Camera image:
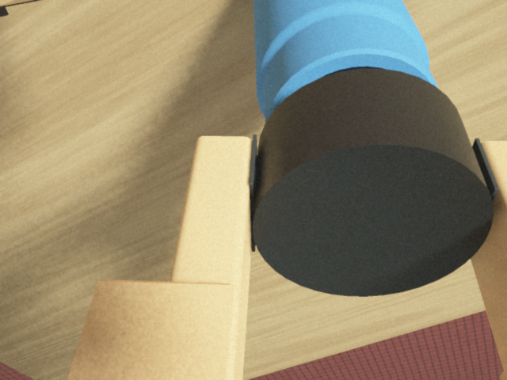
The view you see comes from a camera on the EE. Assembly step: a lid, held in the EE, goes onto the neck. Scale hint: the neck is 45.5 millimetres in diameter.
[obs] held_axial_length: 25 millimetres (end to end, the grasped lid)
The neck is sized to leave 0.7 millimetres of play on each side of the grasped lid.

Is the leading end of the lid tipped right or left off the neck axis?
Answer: Right
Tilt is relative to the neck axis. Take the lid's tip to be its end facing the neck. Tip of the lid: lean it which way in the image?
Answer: Left
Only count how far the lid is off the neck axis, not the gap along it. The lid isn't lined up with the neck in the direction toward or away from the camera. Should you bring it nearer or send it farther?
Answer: Nearer
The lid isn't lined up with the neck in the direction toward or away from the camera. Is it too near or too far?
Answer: Too far
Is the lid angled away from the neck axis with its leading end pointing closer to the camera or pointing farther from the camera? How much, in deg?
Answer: Closer, 1°
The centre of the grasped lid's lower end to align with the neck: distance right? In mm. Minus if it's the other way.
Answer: 0.4
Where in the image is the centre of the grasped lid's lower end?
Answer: (358, 154)
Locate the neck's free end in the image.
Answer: (353, 130)
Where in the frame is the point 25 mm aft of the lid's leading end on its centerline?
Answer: (368, 232)
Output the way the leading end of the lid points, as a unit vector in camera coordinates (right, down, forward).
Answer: [0.05, -0.72, 0.70]
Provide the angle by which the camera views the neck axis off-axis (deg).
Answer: 38°
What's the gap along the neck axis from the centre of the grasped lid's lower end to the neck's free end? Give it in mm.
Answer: 8.1 mm
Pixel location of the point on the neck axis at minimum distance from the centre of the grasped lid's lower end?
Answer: (358, 150)
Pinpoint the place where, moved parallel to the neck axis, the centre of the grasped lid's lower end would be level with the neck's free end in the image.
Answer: (353, 134)
